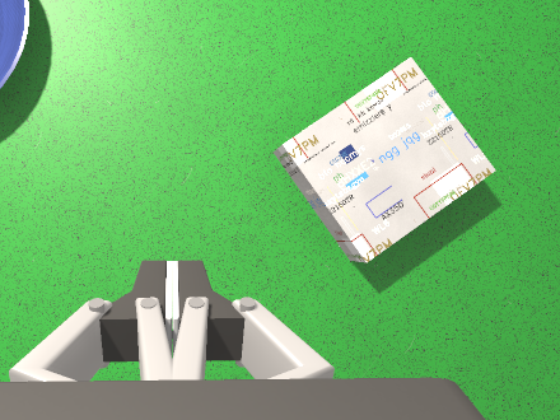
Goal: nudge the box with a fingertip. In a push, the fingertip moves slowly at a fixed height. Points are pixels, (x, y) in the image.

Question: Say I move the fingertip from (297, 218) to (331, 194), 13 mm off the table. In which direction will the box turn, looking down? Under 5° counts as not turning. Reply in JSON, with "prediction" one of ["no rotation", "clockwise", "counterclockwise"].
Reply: {"prediction": "no rotation"}
